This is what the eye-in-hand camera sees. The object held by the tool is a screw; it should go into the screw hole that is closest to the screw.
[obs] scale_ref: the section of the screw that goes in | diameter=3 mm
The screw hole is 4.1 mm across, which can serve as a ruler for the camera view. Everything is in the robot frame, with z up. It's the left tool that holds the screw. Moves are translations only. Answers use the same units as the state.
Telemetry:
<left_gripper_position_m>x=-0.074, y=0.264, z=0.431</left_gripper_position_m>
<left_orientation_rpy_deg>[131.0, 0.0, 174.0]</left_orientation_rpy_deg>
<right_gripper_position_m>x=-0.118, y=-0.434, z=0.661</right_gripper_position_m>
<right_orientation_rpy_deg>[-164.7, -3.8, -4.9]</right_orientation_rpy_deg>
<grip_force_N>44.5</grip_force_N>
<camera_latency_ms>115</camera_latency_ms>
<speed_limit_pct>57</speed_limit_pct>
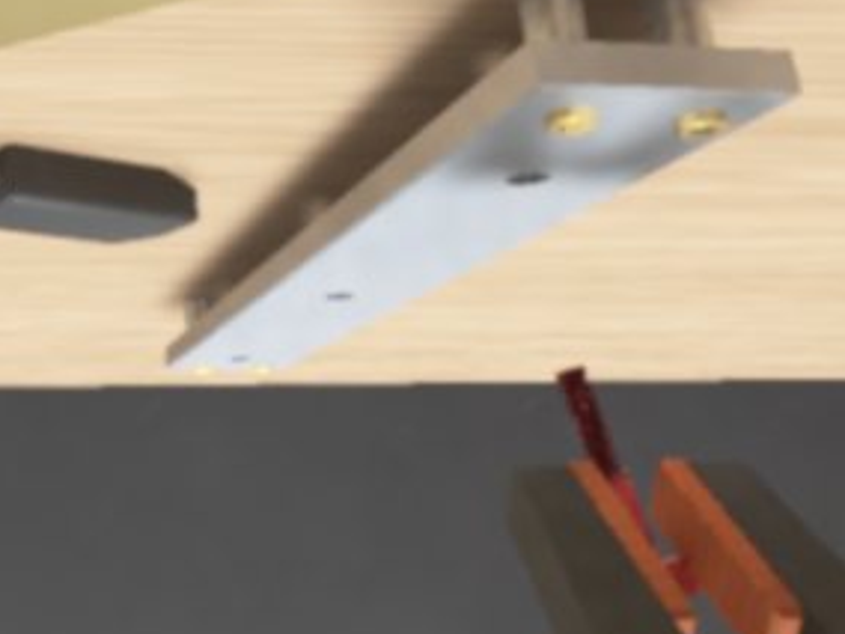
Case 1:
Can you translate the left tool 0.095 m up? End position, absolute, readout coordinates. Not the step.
x=-0.074, y=0.264, z=0.526

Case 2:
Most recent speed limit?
57%
